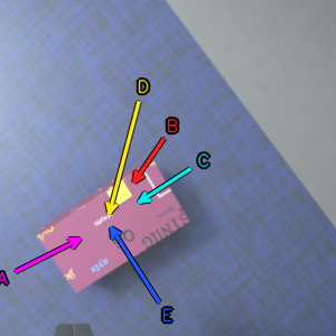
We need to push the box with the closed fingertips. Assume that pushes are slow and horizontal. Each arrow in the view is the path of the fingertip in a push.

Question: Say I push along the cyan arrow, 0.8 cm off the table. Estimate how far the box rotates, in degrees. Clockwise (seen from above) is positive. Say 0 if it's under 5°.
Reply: 0
